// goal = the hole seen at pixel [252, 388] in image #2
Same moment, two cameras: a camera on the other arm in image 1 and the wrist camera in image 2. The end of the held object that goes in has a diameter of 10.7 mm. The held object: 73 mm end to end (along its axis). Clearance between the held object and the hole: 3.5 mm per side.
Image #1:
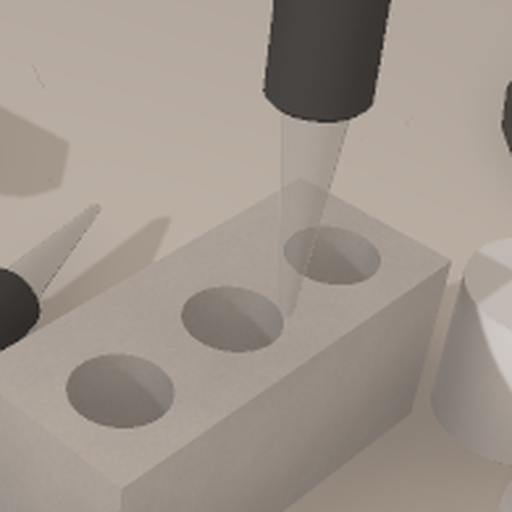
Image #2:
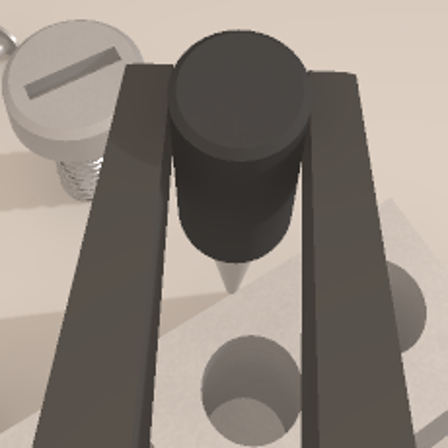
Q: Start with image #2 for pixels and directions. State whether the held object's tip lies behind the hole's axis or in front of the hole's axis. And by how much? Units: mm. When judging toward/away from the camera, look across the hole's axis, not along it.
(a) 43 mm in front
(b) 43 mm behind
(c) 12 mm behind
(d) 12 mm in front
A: c
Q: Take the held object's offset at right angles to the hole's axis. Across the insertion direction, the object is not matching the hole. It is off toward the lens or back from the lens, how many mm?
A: Back from the lens, 12 mm.
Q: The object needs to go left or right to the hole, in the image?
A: Right
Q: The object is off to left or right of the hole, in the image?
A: Left
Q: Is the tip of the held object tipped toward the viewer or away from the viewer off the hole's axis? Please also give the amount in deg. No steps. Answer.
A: Away, 5°
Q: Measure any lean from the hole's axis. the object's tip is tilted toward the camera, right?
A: no
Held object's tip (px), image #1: (286, 313)
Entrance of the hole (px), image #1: (232, 318)
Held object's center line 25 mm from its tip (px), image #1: (306, 178)
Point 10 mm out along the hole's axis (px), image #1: (238, 273)
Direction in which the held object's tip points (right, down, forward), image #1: [-0.02, 0.81, 0.59]
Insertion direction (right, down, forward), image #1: [-0.02, 0.75, 0.66]
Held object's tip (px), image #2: (231, 287)
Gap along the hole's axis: 11 mm
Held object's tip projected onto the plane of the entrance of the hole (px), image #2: (230, 311)
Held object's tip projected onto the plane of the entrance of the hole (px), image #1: (277, 365)
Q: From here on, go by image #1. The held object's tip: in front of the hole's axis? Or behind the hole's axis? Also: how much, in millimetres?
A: In front, 10 mm
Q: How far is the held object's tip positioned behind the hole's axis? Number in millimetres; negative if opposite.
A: -10
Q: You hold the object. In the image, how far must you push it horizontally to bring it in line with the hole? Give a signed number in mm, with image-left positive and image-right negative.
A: +9 mm
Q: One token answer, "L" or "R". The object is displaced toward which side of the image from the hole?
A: R
